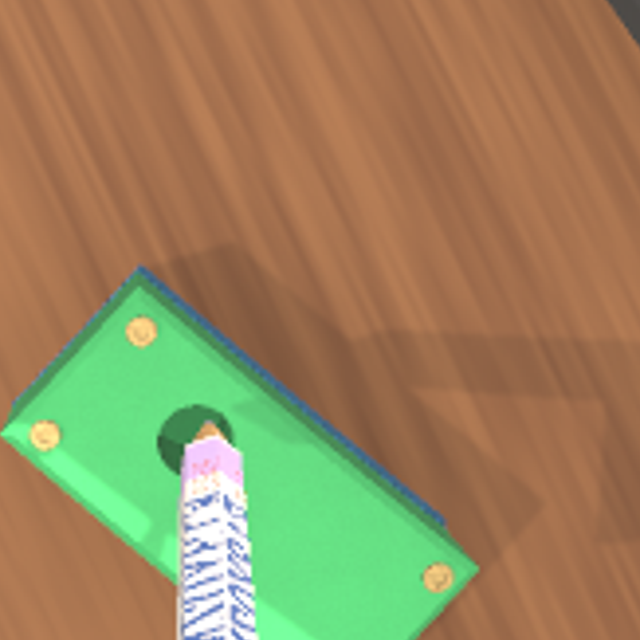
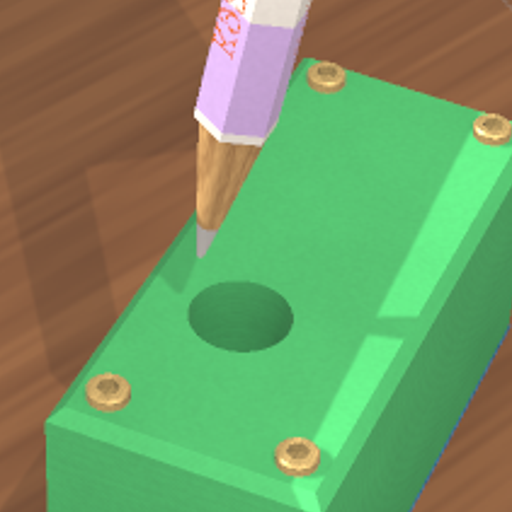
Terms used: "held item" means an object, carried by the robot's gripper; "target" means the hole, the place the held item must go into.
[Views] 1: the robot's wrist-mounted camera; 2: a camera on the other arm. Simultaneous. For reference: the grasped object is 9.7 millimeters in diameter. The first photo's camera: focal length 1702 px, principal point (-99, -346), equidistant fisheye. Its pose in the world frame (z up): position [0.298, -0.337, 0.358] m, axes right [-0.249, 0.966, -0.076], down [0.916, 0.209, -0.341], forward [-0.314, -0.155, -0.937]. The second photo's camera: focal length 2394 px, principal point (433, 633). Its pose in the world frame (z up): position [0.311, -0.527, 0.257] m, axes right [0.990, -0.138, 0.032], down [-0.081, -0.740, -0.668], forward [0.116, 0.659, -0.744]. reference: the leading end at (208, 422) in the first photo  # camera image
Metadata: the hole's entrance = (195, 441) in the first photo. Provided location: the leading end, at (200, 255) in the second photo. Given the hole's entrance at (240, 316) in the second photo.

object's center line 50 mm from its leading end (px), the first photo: (212, 536)
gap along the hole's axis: 0.0095 m
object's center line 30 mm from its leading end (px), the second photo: (254, 49)
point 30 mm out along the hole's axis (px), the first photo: (203, 474)
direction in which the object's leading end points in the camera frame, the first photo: [0.16, 0.12, 0.98]
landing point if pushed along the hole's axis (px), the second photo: (197, 314)
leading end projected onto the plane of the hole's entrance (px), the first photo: (206, 413)
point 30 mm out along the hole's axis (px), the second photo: (252, 118)
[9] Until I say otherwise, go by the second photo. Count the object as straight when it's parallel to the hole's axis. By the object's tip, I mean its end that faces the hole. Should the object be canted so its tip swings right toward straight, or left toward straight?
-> Right
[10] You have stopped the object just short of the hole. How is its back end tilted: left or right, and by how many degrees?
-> Right, 10°
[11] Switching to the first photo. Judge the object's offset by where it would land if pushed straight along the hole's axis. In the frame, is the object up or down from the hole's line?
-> It's up from the line in the frame.
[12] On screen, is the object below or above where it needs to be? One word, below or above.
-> above
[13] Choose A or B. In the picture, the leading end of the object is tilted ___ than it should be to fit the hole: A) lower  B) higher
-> B
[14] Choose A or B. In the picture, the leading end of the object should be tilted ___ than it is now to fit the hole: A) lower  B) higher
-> A
